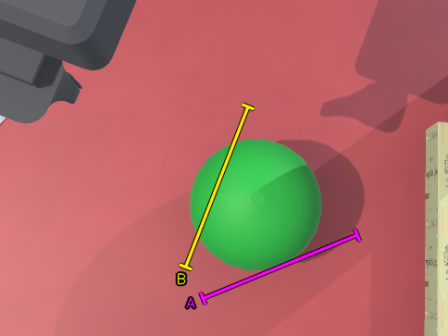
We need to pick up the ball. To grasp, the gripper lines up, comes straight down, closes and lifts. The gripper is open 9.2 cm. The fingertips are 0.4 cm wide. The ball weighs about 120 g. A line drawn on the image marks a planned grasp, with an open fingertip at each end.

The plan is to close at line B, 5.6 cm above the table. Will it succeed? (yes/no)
no
